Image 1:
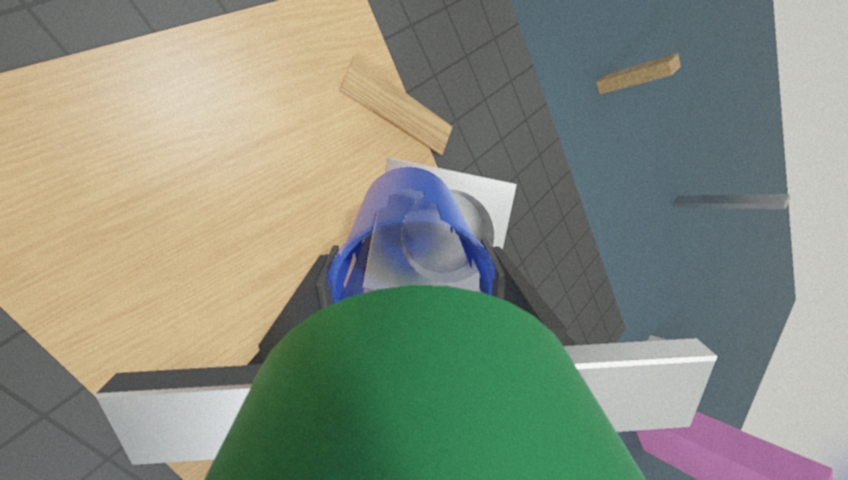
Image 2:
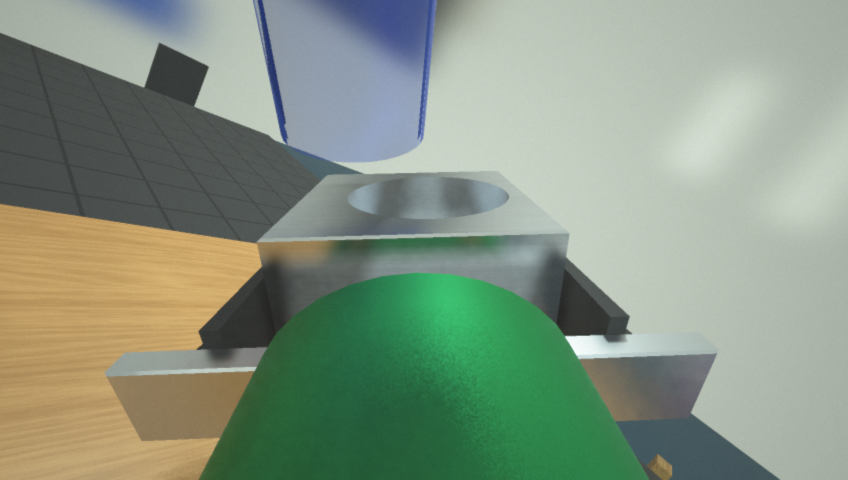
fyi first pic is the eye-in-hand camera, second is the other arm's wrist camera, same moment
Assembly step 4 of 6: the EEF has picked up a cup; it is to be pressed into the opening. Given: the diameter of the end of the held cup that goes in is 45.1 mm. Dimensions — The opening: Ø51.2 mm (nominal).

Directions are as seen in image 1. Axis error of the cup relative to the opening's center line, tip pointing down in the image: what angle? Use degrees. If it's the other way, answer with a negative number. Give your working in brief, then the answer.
Tip at (408, 213)
50 mm back along its center line: (411, 259)
If it were straight, that would be at (408, 215)
The difference has a component of 45.1 px down in the image
At about 2.85 px/mm, that's 45.1 / 2.85 = 15.8 mm
Its rear end leans asin(15.8 / 50) = 18° that way, so its tip points up in the image
Final answer: -18
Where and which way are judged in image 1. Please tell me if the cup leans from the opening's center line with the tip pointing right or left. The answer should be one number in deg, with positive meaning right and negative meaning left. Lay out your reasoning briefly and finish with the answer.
Tip at (408, 213)
50 mm back along its center line: (411, 259)
If it were straight, that would be at (408, 215)
The difference has a component of 2.7 px right
At about 2.86 px/mm, that's 2.7 / 2.86 = 0.9 mm
Its rear end leans asin(0.9 / 50) = 1° that way, so its tip points left
Final answer: -1
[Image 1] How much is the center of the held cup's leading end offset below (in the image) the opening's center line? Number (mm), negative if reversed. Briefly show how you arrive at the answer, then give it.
Tip at (408, 213), opening at (447, 236)
Gap along the axis ≈ 19.6 mm
Pushed straight in, it lands at (409, 212)
Its miss has a component of 23.9 px up in the image
Scale that way ≈ 1.85 px/mm
Offset = 23.9 / 1.85 = 12.9 mm
Final answer: -12.9
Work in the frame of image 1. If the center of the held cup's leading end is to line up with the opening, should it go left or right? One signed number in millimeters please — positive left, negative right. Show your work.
Tip at (408, 213), opening at (447, 236)
Gap along the axis ≈ 19.6 mm
Pushed straight in, it lands at (409, 212)
Its miss has a component of 38.8 px left
Scale that way ≈ 1.84 px/mm
Offset = 38.8 / 1.84 = 21.1 mm
Final answer: -21.1
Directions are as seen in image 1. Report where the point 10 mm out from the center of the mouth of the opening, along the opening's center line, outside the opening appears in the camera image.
(449, 237)
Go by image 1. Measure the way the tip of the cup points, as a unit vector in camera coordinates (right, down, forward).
[-0.05, -0.40, 0.91]
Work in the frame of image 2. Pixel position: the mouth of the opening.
(428, 193)
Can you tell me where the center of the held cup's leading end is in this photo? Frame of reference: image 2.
(354, 129)
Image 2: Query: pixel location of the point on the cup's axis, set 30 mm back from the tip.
(349, 22)
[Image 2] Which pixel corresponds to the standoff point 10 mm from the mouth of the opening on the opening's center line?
(427, 162)
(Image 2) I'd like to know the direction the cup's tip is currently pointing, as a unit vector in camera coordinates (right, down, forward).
[-0.08, 0.77, 0.64]
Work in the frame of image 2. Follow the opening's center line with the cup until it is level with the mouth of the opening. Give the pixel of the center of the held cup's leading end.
(359, 189)
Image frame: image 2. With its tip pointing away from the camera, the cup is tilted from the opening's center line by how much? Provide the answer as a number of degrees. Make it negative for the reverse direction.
18
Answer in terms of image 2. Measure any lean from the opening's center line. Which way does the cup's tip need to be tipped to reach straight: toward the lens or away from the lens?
Toward the lens, by 18°.
